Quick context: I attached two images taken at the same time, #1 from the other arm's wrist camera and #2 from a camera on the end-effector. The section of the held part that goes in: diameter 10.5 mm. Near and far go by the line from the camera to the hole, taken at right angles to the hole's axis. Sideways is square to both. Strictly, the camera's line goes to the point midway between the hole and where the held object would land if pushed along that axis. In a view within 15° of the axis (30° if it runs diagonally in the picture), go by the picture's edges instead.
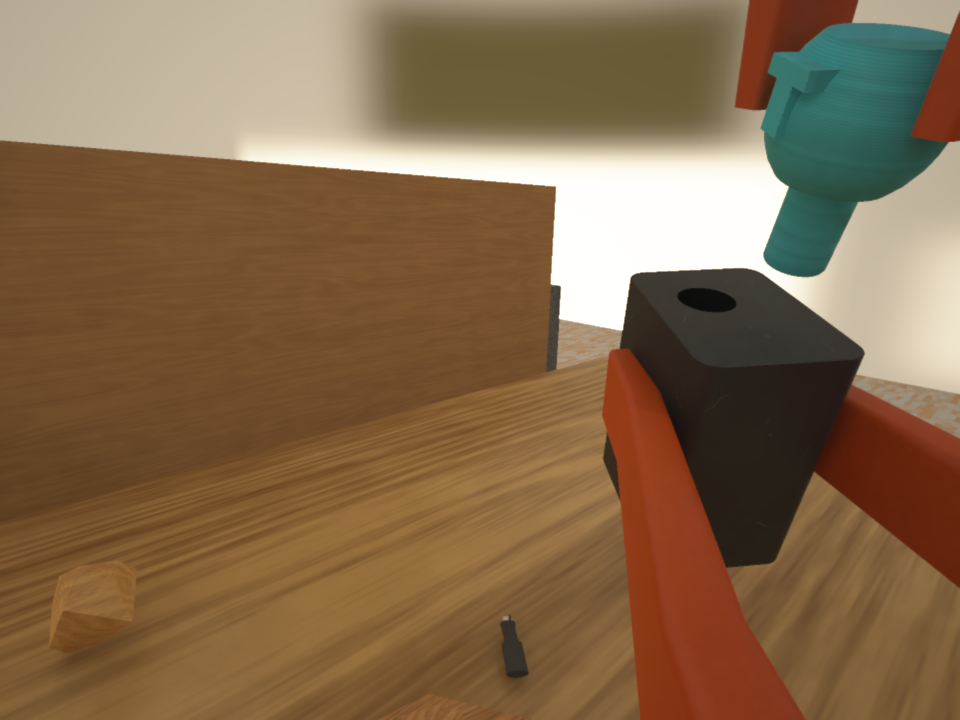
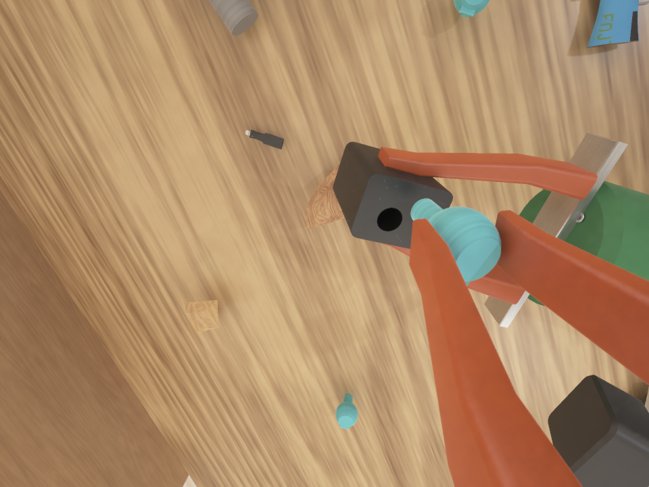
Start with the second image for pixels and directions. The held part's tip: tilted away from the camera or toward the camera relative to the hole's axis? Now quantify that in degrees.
8° toward
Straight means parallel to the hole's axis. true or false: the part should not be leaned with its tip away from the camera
false
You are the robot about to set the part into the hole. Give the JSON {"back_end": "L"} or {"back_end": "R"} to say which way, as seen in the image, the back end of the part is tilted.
{"back_end": "R"}
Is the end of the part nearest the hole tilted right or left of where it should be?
left
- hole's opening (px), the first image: (706, 299)
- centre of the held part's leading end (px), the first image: (793, 262)
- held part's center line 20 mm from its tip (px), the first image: (841, 151)
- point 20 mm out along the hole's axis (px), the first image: (730, 198)
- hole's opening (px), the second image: (389, 219)
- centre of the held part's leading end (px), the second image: (422, 210)
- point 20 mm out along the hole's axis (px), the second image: (404, 242)
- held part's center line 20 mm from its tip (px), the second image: (450, 235)
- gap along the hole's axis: 10.1 mm
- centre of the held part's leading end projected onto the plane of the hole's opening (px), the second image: (413, 200)
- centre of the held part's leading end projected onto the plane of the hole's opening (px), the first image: (777, 312)
